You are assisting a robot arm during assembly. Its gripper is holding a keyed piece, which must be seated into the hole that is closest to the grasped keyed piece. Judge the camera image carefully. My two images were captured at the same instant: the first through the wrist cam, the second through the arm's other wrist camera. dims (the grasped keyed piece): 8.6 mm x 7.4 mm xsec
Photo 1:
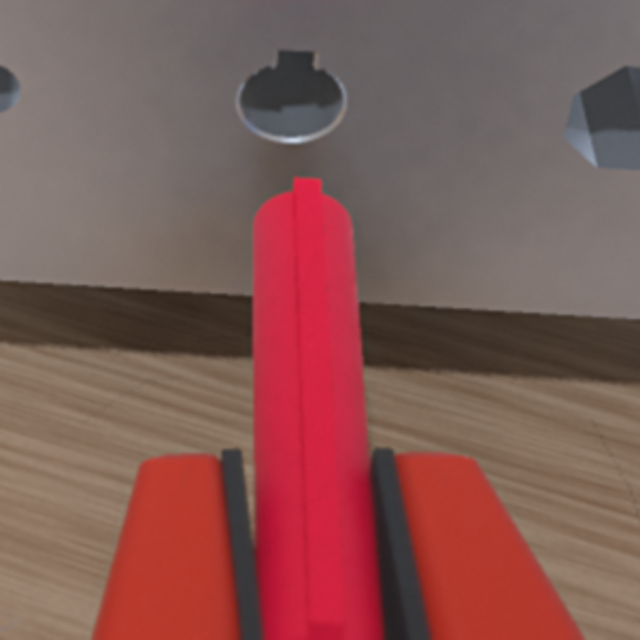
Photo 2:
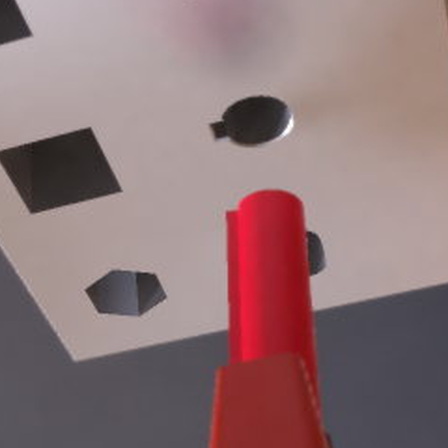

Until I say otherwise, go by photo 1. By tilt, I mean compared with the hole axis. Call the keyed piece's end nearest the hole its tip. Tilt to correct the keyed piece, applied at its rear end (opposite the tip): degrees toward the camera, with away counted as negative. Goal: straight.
-6°
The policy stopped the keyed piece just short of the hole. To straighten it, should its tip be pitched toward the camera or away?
Its tip should be pitched toward the camera.
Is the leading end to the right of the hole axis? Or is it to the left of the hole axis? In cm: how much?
0.04 cm right
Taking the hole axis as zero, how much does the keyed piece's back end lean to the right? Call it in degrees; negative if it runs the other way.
0
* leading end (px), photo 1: [302, 228]
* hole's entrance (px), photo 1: [291, 102]
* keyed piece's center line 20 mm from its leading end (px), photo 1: [309, 425]
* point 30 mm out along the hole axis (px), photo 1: [303, 394]
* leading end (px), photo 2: [270, 209]
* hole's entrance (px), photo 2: [256, 122]
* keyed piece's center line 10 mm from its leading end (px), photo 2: [274, 283]
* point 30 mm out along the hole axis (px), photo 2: [294, 326]
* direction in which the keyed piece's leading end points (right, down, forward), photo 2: [0.08, -0.73, 0.68]
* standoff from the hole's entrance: 1.44 cm
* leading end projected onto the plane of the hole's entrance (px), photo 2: [254, 120]
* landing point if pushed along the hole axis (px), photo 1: [296, 101]
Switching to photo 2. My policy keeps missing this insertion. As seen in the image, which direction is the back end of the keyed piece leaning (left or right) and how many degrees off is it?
Left, 6 degrees
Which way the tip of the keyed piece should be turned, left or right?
It should be turned to the left.
